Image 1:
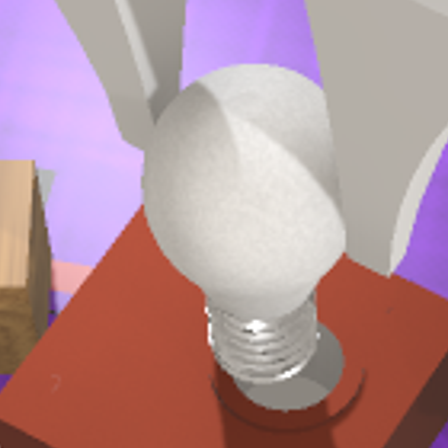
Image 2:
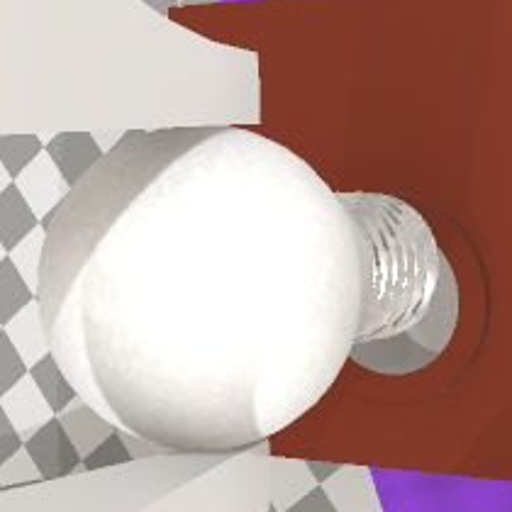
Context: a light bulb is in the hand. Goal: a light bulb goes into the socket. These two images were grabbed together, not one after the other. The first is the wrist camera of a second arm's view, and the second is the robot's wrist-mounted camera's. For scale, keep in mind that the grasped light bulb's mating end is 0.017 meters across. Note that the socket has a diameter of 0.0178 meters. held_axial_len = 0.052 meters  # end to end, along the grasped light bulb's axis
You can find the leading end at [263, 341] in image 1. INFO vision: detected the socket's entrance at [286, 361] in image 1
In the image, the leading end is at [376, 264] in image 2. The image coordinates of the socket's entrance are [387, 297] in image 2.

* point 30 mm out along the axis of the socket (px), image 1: [285, 238]
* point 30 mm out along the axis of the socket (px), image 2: [250, 327]
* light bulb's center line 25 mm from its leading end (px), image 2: [261, 277]
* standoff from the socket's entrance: 2.4 mm
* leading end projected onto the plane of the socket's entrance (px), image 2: [386, 262]
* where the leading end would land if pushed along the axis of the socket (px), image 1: [264, 350]
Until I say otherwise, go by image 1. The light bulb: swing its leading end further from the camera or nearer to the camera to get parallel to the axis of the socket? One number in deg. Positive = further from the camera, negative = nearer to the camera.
1
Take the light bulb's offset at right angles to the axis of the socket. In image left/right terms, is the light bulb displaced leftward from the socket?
Yes
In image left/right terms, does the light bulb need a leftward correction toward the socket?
No
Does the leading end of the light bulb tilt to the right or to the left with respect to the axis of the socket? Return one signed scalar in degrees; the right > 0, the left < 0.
1
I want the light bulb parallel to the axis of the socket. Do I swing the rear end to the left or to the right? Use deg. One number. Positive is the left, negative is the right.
-1
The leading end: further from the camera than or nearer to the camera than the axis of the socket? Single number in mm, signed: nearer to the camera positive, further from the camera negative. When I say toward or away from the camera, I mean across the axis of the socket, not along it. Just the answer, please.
-2.2
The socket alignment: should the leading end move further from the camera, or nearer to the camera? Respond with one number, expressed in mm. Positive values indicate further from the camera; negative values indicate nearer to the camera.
-2.2
